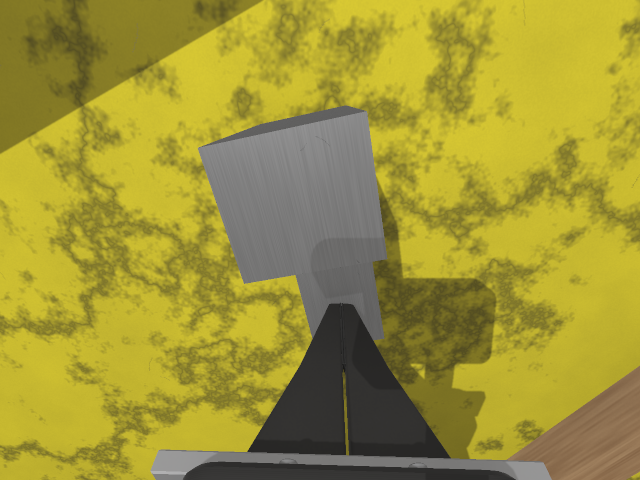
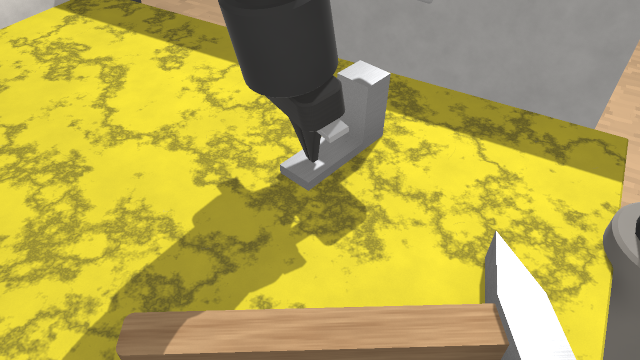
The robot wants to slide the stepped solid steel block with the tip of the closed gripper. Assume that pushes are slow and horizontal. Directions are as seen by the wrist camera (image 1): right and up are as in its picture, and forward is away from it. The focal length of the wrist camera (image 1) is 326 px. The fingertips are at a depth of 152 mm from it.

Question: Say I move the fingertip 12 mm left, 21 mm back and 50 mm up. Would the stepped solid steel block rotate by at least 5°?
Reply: No.

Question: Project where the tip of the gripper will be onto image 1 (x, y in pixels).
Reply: (314, 192)

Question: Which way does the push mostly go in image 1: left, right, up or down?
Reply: up

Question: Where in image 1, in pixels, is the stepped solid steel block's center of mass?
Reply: (316, 205)

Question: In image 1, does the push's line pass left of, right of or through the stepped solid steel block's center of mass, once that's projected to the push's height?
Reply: Through it
